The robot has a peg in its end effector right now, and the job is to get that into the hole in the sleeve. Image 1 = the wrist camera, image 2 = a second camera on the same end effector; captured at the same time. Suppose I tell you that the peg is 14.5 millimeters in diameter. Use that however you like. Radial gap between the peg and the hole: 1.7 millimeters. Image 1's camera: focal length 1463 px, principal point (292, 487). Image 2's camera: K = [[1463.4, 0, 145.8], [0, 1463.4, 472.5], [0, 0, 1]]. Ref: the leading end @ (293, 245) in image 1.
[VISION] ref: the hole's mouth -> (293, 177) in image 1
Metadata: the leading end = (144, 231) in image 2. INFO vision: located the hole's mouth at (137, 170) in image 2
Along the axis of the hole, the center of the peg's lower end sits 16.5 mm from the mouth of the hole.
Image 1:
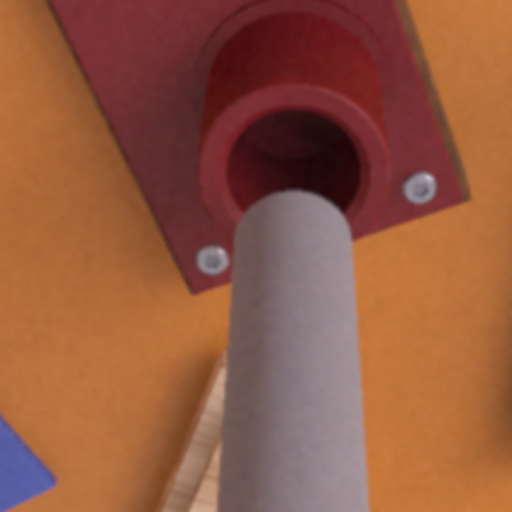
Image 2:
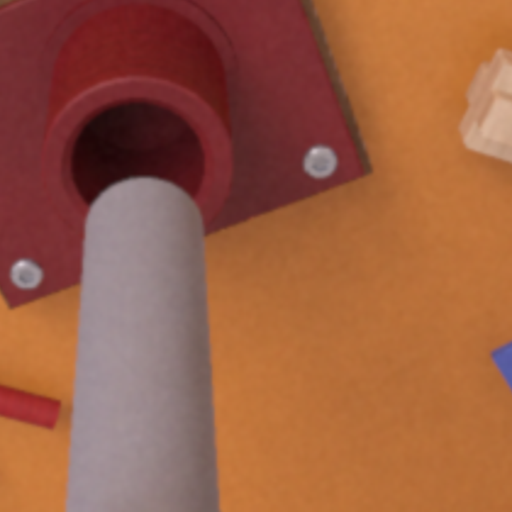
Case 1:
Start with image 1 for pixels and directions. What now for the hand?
It's lined up and straight, so push it straight in.
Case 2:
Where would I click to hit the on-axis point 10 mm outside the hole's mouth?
(293, 213)
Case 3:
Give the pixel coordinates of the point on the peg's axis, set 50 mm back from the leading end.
(292, 497)
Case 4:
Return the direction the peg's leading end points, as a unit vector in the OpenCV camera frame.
[0.00, -0.62, 0.79]
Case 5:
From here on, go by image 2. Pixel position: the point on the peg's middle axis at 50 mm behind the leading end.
(143, 485)
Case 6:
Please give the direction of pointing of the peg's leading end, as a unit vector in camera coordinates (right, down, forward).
[0.00, -0.62, 0.79]
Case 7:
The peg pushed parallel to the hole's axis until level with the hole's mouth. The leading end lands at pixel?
(144, 170)
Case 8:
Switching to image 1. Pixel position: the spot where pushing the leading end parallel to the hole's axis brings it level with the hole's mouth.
(292, 184)
